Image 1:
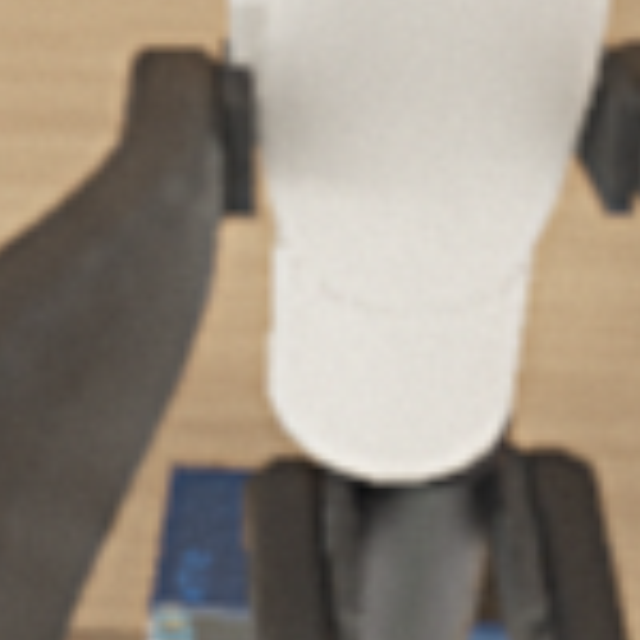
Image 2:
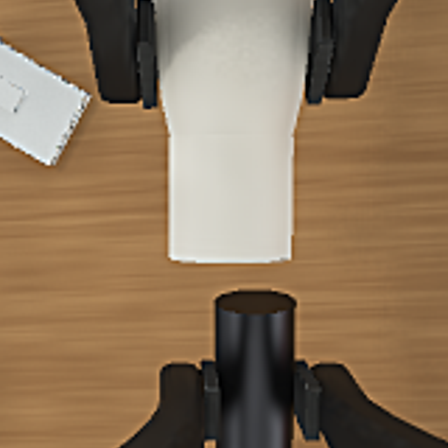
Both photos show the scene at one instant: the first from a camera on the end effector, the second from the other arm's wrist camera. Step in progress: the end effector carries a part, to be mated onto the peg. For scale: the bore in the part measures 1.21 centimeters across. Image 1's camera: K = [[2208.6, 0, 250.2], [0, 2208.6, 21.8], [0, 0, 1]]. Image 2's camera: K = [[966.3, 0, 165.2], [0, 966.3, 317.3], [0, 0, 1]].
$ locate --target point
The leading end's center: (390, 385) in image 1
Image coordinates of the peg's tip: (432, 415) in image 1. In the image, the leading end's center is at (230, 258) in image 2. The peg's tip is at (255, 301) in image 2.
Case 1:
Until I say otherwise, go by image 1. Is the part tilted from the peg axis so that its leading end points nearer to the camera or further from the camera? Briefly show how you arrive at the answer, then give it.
If it were straight, the part would be seen about 30° from end-on
It's seen about 41° from end-on
Its tail end leans 41 - 30 = 11° further from the camera, so its leading end points nearer to the camera
Final answer: nearer

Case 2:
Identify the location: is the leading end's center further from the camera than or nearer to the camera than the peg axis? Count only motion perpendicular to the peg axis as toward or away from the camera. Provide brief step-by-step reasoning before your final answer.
Image 1: leading end at (390, 385), peg at (432, 415)
Image 2: leading end at (230, 258), peg at (255, 301)
Let g be the gap along the axis, d the offset away from image 1's camera, and s the offset to the right in image 1
s ≈ -3.2 mm
In image 1 it looks 1.6 mm out along the axis: 0.49 g + 0.87 d + 0.02 s = 1.6
In image 2 it looks 5.7 mm out along the axis: 0.95 g + 0.31 d - 0.04 s = 5.7
Solving: g = 6.4 mm, d = -1.7 mm
Final answer: nearer
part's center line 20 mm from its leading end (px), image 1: (409, 175)
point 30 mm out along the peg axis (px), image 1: (467, 175)
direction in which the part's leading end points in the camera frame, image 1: [-0.02, 0.76, 0.64]
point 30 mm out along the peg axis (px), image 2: (256, 77)
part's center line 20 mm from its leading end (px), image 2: (231, 106)
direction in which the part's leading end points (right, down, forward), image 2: [0.00, 0.99, 0.14]
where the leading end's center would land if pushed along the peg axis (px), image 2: (230, 304)
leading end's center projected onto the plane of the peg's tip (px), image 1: (385, 430)

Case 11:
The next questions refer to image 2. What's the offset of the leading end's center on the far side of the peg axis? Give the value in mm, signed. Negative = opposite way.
-1.3

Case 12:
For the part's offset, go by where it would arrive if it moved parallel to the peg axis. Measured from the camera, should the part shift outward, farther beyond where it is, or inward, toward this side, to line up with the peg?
Outward
